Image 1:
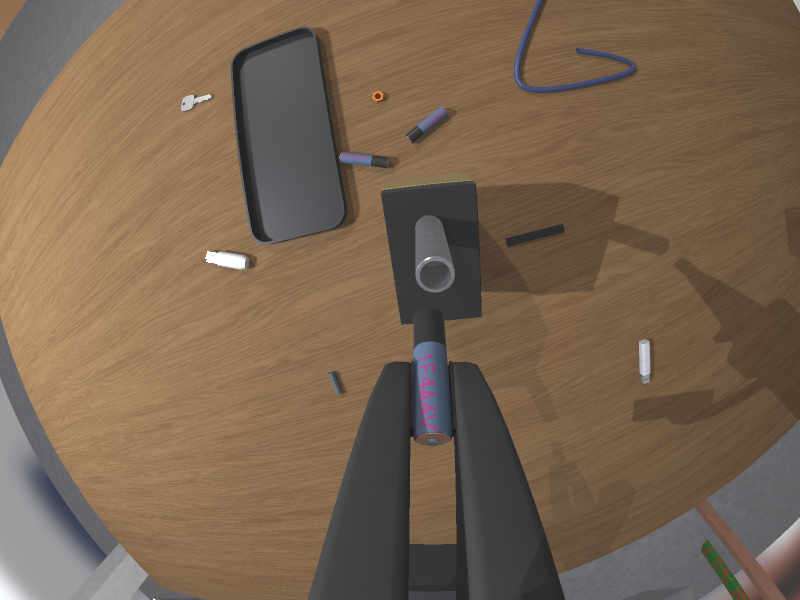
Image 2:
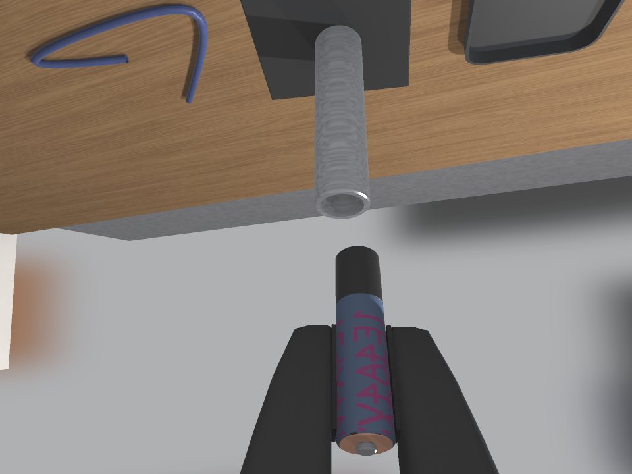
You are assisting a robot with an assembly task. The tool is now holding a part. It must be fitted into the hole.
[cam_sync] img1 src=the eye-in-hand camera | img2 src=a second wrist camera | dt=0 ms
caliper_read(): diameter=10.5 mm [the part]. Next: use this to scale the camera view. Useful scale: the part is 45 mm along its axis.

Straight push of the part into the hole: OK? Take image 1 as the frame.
Not yet. Swing the part's tail end 17 degrees towards the camera, pivoting on its tip. Shift the part 0.0038 m right and 0.0068 m towards the camera. Then push it straight in.
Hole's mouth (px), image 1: (435, 275)
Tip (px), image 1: (428, 317)
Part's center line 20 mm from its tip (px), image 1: (430, 366)
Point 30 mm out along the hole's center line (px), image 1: (440, 316)
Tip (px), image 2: (357, 259)
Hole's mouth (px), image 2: (342, 205)
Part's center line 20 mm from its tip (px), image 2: (360, 329)
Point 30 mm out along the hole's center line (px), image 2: (344, 311)
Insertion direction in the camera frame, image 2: [0.00, -0.89, 0.46]
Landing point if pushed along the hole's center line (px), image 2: (354, 191)
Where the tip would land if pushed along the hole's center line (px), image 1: (427, 291)
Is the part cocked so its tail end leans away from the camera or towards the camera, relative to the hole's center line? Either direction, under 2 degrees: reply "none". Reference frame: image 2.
Towards
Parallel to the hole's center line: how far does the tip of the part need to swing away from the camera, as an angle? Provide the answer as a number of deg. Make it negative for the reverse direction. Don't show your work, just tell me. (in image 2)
-17
